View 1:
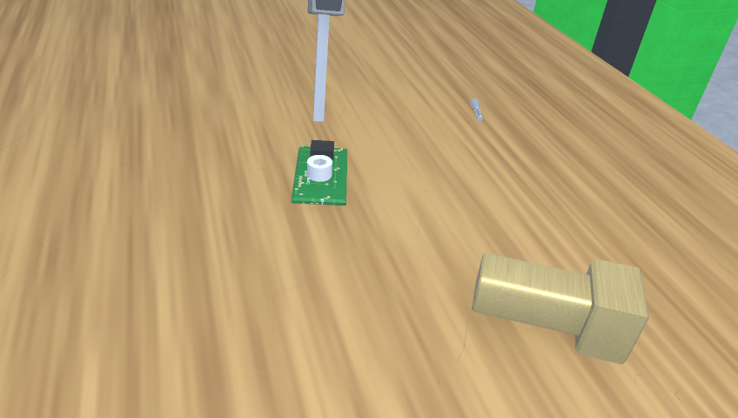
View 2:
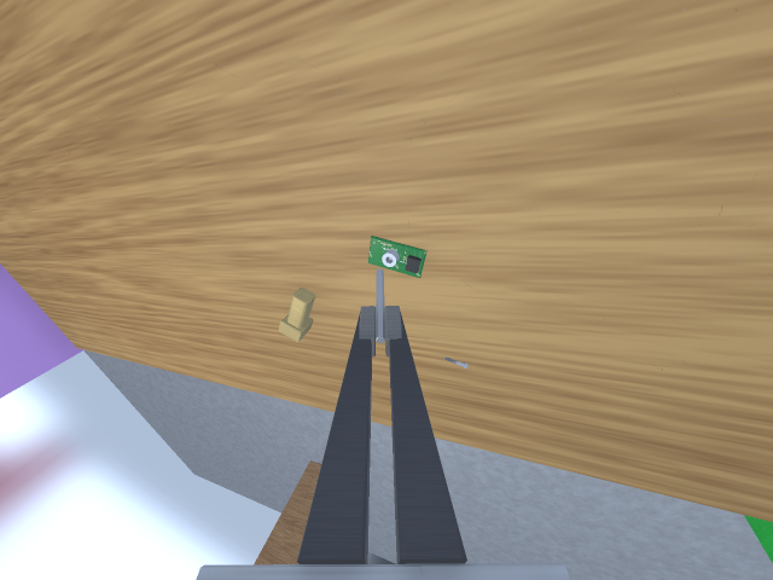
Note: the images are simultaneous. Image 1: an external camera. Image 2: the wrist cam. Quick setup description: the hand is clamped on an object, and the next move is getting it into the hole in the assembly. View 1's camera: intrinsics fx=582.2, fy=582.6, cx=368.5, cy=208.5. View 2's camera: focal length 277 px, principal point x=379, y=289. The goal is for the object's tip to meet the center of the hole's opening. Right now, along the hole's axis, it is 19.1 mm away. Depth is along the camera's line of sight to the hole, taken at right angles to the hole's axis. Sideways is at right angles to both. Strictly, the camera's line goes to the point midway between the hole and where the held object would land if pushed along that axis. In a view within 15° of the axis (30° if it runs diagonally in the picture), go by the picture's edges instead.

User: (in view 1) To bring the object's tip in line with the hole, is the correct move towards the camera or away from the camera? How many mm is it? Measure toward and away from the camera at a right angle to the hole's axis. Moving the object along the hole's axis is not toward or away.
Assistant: Towards, 0.1 mm

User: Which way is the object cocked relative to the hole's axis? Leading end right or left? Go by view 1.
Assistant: Left

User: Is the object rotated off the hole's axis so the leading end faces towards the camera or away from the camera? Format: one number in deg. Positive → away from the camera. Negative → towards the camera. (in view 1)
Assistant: -21

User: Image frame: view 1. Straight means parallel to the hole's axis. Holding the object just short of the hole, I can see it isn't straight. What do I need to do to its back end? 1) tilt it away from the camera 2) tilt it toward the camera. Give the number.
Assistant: 2

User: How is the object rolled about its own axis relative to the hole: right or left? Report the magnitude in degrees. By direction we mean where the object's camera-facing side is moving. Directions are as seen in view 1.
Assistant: Hard to tell from this view: somewhere between 5° left and 33° right. I'd look again from closer, or from another side.
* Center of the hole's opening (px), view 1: x=319, y=161
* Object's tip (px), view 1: x=318, y=121
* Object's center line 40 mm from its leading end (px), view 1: x=323, y=17
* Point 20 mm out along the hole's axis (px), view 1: x=320, y=119
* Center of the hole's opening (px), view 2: x=389, y=260
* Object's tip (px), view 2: x=380, y=271
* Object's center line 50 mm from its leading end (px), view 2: x=380, y=325
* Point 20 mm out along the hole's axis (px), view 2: x=379, y=273
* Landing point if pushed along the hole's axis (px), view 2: x=389, y=259
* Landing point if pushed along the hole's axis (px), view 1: x=317, y=161

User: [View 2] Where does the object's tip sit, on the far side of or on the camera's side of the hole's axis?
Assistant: Camera's side
